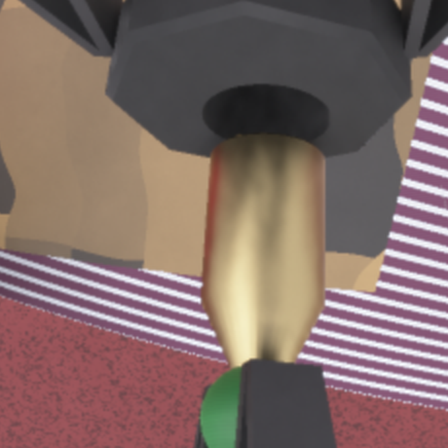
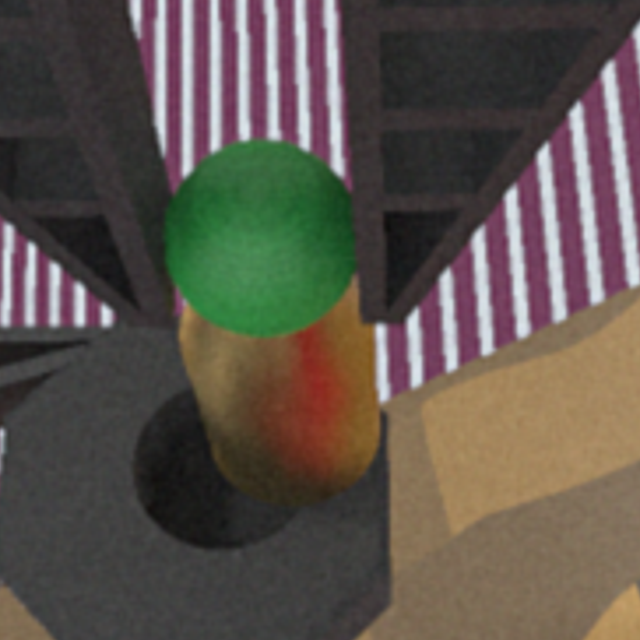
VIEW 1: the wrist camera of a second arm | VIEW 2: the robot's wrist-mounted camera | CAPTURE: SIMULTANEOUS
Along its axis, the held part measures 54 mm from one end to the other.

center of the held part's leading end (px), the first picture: [267, 158]
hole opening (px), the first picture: [266, 118]
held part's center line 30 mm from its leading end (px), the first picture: [261, 325]
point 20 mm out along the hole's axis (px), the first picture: [261, 230]
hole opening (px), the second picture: [222, 463]
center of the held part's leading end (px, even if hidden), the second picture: [294, 427]
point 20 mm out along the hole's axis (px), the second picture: [202, 396]
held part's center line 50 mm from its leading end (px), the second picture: [258, 211]
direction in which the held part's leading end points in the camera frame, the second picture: [0.02, 0.51, 0.86]
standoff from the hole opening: 2.9 mm
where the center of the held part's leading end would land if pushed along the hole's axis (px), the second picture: [296, 436]
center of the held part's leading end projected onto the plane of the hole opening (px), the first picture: [268, 144]
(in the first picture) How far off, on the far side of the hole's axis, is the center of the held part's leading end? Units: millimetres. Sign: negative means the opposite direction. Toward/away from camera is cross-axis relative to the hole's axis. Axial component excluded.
9.2
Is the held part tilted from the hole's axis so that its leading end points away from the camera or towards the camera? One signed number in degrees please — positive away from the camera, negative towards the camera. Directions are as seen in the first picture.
0.0
